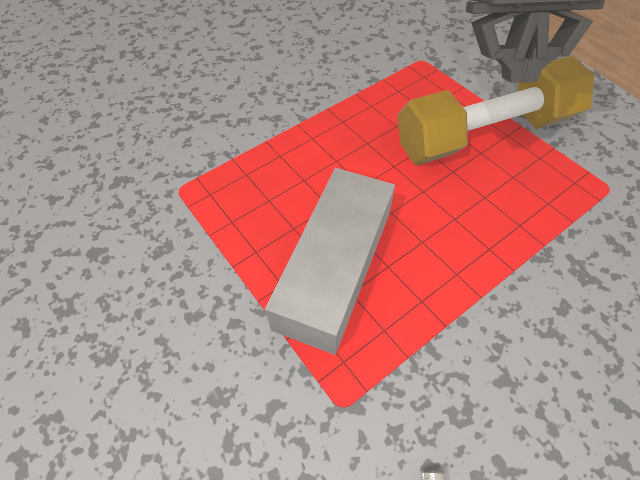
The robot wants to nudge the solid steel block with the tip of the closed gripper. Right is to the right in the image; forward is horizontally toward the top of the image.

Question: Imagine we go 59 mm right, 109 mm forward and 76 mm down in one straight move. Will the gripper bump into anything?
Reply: No.
